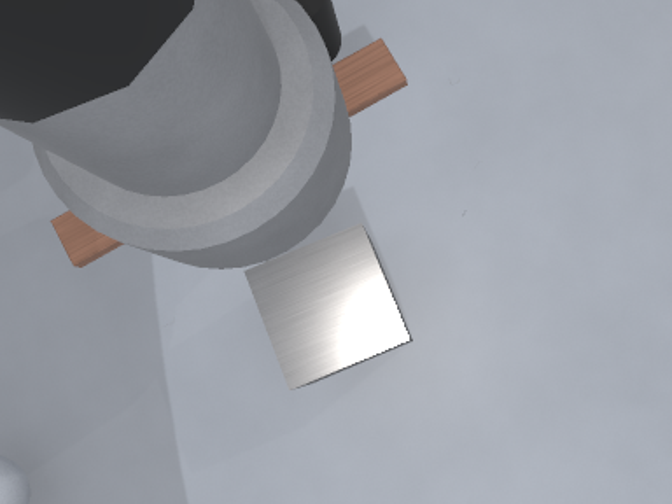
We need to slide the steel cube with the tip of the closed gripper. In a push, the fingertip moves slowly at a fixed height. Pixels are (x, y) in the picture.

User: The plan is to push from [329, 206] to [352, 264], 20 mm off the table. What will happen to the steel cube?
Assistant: It slides, and turns clockwise by about 5° (seen from above).
